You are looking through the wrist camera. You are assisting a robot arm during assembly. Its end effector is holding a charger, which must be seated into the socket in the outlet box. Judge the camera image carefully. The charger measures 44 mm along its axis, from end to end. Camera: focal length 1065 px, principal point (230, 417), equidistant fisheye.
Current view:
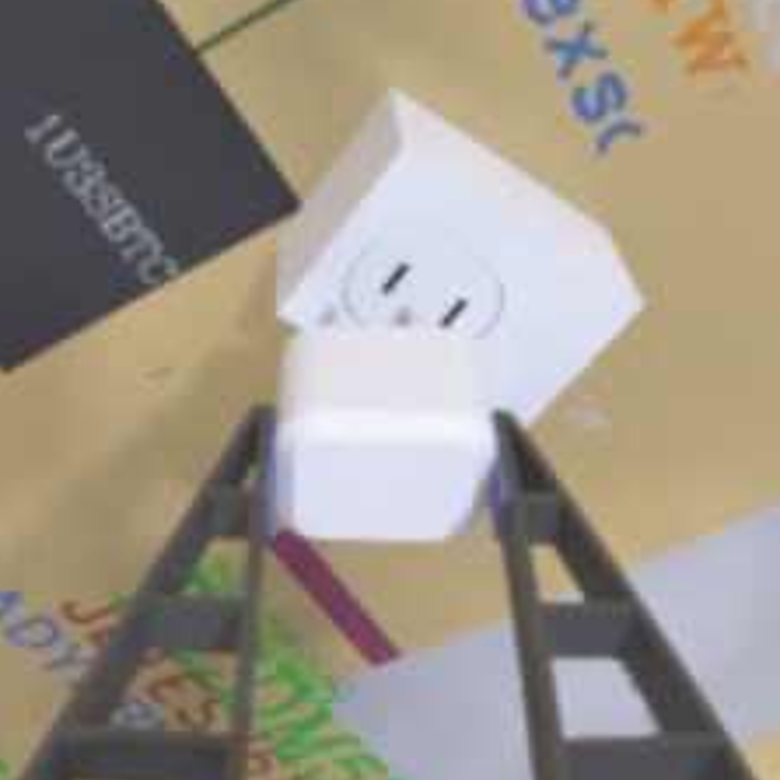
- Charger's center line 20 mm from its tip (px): (378, 388)
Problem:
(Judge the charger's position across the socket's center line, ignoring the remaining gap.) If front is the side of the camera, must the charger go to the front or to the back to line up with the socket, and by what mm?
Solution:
To the front, 2 mm.
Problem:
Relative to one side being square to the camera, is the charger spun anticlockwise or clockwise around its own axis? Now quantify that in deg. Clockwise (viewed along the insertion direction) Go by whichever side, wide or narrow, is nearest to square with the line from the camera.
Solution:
Clockwise, 6°
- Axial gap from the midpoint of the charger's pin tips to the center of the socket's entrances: 2 mm
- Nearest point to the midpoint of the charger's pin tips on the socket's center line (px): (425, 302)
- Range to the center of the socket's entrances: 18.4 cm
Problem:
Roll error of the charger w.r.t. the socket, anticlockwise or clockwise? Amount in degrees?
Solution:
Anticlockwise, 33°
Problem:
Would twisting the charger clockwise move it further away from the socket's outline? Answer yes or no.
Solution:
No
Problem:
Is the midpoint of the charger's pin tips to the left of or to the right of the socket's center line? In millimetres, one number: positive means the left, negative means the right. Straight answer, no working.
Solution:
9
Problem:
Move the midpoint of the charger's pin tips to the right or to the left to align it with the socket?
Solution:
Right
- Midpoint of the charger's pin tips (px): (374, 320)
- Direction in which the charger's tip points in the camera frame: [0.08, -0.61, 0.79]
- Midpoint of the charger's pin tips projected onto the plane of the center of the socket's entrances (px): (373, 314)
